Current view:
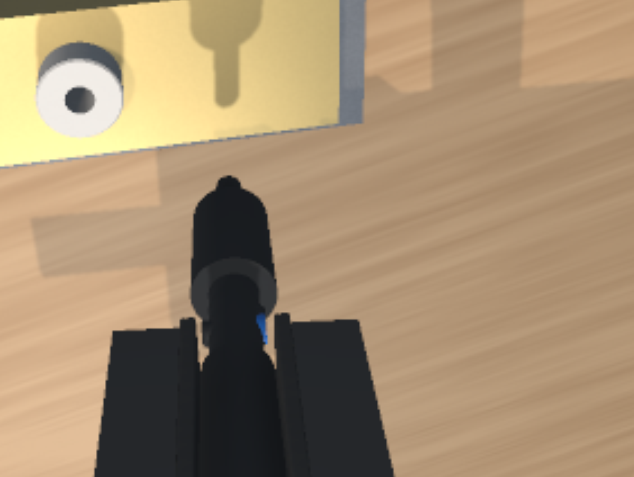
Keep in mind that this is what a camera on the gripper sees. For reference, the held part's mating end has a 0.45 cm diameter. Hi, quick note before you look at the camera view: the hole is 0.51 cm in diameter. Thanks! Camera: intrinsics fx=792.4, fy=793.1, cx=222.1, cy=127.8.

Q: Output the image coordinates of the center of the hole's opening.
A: (79, 100)
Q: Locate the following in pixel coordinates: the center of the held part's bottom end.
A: (228, 186)
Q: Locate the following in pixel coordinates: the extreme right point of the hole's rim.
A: (95, 98)
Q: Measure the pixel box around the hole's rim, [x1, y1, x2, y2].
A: [64, 86, 95, 113]
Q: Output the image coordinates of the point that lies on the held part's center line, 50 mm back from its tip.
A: (237, 375)
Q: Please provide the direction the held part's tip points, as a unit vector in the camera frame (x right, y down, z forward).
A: [-0.02, -0.39, 0.92]
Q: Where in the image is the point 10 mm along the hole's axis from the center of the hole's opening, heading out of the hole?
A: (79, 127)
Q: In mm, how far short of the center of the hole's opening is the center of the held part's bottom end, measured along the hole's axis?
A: 3.1 mm
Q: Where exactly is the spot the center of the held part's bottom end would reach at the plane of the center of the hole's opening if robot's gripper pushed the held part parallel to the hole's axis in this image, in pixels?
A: (226, 177)
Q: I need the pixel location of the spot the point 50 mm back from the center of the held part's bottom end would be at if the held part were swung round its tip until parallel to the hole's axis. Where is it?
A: (289, 399)
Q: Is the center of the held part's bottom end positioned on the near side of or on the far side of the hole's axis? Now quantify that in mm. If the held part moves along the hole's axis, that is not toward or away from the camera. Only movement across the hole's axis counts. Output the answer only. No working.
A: Far side, 19.4 mm
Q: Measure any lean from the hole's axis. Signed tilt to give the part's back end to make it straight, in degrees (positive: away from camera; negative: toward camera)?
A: +5.7°
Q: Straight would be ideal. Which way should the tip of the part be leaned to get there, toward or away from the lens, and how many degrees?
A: Toward the lens, 5.7°
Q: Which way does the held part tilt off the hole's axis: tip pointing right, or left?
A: Right
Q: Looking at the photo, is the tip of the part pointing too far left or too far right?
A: It's pointing too far right.
